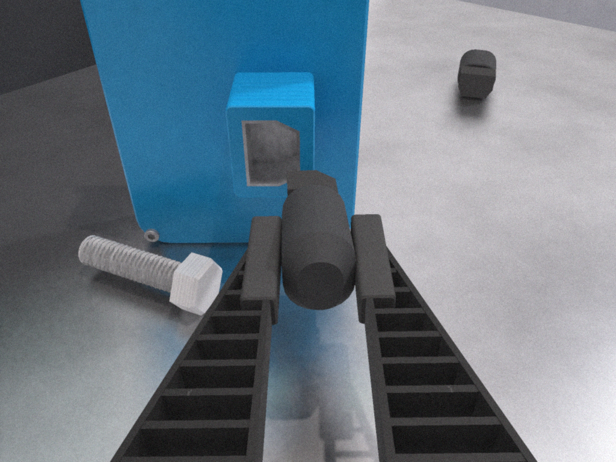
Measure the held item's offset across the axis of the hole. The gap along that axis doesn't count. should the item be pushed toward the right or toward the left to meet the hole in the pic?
toward the left
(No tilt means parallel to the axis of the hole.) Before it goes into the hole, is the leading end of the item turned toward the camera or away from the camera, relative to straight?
away
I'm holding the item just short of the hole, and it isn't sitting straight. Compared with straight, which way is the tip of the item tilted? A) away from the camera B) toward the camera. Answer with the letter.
A
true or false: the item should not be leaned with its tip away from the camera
true
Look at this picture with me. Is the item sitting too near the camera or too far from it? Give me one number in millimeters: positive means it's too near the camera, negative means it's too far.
-11.2 mm
